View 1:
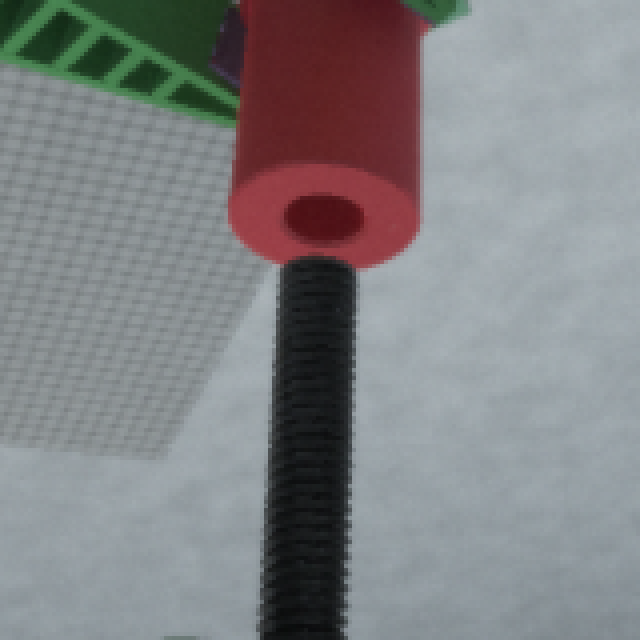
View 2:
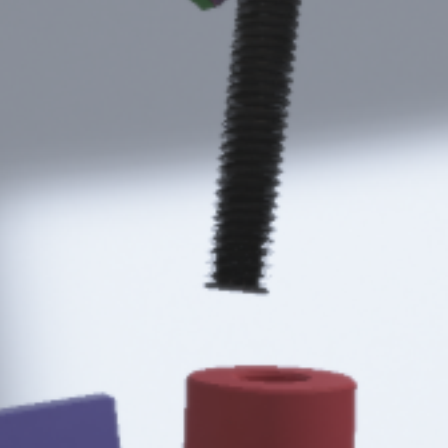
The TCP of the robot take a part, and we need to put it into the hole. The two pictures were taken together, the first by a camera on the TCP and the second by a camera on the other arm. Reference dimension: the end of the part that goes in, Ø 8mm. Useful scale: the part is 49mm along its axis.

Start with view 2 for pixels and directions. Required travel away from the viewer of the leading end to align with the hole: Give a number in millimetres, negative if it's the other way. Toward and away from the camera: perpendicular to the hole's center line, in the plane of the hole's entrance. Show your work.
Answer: View 2: leading end at (236, 291), hole at (271, 376)
View 1: leading end at (318, 272), hole at (324, 221)
Let g be the gap along the axis, d the offset away from view 2's camera, and s the offset to the right in view 2
s ≈ -4.5 mm
In view 2 it looks 9.5 mm out along the axis: 0.99 g + 0.14 d = 9.5
In view 1 it looks -0.3 mm across the axis (right is positive): 0.81 d - 0.58 s = -0.3
Solving: g = 10.1 mm, d = -3.6 mm
Answer: 3.6

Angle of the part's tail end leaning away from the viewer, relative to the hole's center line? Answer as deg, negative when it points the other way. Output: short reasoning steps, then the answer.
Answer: If it were straight, the part would be seen about 87° from end-on
It's seen about 91° from end-on
Its tail end leans 91 - 87 = 4° away from the viewer, so its leading end points toward the viewer
Answer: 4

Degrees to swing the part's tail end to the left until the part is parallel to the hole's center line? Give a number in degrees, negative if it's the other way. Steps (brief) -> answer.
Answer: Leading end at (236, 291)
30 mm back along its center line: (264, 41)
If it were straight, that would be at (245, 35)
The difference has a component of 19.1 px to the right
At about 8.43 px/mm, that's 19.1 / 8.43 = 2.3 mm
Its tail end leans asin(2.3 / 30) = 4° that way, so its leading end points to the left
Answer: 4

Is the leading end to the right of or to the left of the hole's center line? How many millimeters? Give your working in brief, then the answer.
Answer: Leading end at (236, 291), hole at (271, 376)
Gap along the axis ≈ 10.1 mm
Pushed straight in, it lands at (232, 379)
Its miss has a component of 38.7 px to the left
Scale that way ≈ 8.52 px/mm
Offset = 38.7 / 8.52 = 4.5 mm
Answer: Left, 4.5 mm
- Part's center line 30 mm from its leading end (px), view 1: (304, 584)
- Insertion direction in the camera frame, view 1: [0.03, -0.77, 0.64]
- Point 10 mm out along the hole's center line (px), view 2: (274, 292)
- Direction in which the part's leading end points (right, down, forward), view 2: [-0.11, 0.99, -0.12]
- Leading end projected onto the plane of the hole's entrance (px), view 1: (323, 188)
